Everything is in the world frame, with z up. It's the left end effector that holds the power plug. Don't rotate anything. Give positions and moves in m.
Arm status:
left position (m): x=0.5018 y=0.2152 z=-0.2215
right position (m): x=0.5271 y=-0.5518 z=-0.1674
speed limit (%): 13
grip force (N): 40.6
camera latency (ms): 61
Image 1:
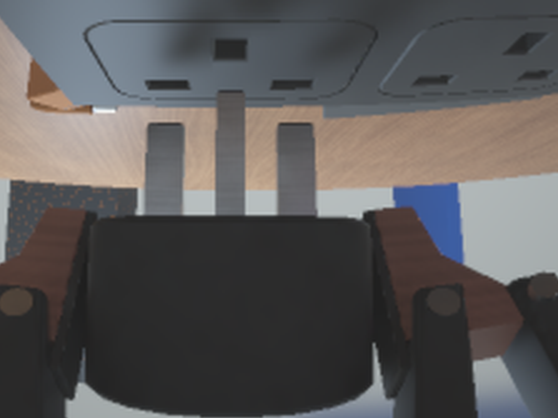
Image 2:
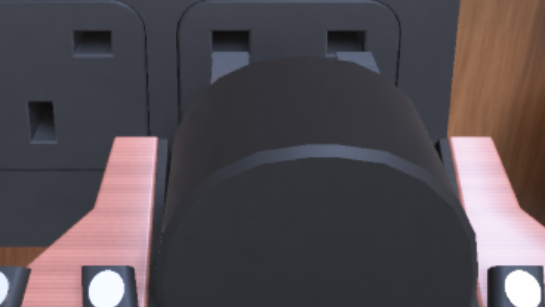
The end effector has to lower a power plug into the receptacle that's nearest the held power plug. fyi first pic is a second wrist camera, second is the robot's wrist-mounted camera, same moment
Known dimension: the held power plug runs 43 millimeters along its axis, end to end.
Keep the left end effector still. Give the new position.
x=0.5018 y=0.2152 z=-0.2215
